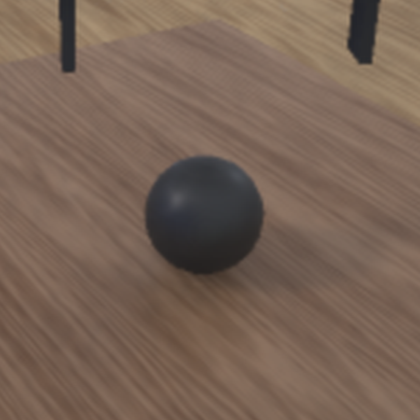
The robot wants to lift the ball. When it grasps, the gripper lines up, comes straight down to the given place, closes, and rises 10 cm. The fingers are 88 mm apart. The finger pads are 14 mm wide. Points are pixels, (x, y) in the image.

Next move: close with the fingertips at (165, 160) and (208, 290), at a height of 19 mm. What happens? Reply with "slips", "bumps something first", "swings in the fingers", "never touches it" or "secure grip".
secure grip
